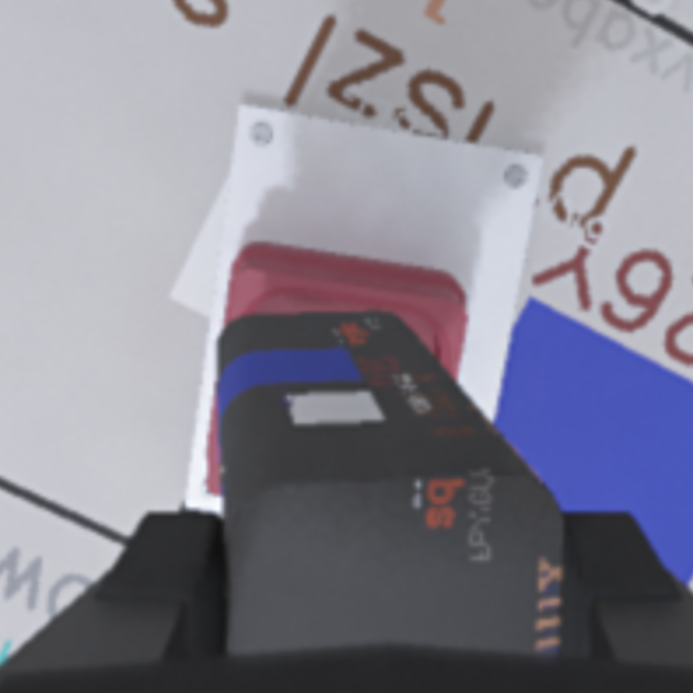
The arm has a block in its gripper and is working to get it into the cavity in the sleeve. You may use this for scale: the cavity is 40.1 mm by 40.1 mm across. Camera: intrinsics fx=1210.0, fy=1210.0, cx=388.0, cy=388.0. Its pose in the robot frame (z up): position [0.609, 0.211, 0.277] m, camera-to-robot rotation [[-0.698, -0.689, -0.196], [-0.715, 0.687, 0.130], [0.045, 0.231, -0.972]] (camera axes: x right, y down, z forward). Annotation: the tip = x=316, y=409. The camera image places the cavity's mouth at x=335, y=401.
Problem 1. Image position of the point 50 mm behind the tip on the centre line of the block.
x=353, y=510
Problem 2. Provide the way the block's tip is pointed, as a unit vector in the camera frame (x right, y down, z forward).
[-0.15, -0.24, 0.96]
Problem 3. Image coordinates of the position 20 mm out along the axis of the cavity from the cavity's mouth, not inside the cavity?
x=335, y=427
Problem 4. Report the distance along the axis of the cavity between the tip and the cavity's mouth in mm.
Can't tell exactly when looking along the axis: about 25 to 51 mm. A side view would settle it.
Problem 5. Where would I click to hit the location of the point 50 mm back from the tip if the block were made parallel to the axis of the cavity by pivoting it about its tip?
x=311, y=505
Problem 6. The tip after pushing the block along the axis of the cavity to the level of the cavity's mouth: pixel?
x=319, y=358
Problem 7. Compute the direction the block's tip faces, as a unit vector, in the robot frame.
[0.09, 0.06, -0.99]
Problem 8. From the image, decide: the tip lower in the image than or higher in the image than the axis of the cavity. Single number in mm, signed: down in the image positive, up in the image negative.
-8.9
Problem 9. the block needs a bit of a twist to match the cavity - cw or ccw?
cw
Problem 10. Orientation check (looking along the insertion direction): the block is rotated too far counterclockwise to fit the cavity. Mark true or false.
True
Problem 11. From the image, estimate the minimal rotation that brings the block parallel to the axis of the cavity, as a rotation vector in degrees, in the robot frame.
[-4, 5, 0]
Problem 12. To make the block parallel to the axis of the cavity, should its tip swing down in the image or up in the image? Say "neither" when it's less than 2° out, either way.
neither
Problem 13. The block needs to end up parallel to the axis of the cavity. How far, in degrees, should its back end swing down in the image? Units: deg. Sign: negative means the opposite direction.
-1
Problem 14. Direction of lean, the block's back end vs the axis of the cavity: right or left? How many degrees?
right, 6°
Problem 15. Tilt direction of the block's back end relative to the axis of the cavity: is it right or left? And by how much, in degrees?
right, 6°
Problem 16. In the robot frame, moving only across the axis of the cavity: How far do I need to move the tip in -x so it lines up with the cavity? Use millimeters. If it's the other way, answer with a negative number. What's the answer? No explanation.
8.5
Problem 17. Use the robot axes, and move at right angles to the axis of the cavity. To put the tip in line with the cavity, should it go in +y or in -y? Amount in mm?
+y, 3.9 mm
